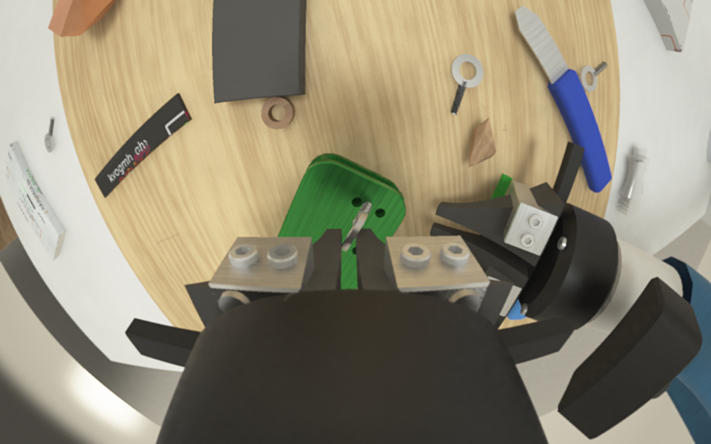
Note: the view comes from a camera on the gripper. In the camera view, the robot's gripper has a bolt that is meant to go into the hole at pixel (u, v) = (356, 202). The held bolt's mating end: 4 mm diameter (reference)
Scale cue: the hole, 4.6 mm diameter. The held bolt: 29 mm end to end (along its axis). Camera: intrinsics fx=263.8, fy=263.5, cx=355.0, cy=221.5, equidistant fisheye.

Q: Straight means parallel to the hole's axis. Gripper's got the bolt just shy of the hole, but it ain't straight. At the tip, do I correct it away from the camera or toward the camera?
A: Toward
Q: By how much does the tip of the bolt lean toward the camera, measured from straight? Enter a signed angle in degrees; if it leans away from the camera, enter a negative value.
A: -2°
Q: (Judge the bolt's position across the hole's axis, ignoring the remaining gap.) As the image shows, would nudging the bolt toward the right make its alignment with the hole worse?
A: Yes
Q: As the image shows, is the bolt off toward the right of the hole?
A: Yes
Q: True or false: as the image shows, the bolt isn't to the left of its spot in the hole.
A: True
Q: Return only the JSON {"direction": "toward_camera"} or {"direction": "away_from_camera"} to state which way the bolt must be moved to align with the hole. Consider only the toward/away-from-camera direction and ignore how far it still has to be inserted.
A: {"direction": "toward_camera"}
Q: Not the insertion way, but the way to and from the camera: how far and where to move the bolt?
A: 1.5 mm closer to the camera
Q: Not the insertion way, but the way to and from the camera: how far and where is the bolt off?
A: 1.5 mm too far from the camera
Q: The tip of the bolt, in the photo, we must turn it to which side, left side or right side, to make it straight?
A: left
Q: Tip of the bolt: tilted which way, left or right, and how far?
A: 16° to the right
